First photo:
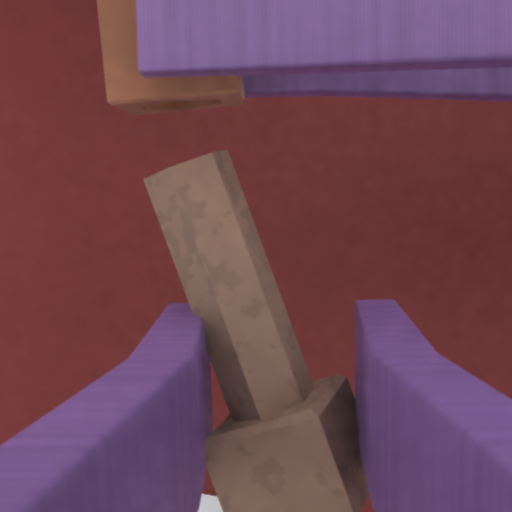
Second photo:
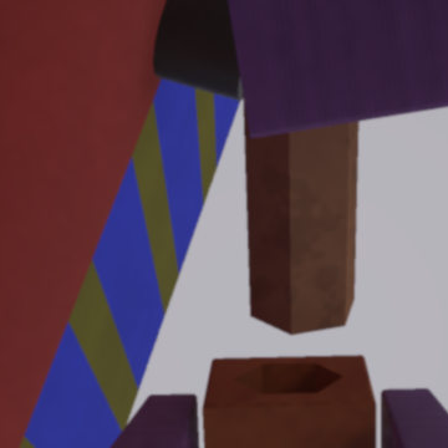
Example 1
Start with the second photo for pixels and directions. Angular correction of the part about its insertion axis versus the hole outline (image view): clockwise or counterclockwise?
clockwise
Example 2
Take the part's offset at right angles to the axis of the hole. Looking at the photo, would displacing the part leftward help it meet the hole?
Yes
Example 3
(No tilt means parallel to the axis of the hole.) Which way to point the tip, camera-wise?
Toward the camera.
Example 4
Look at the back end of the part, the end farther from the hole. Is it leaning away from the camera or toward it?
Toward it
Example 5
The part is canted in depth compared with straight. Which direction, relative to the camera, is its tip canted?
Away from the camera
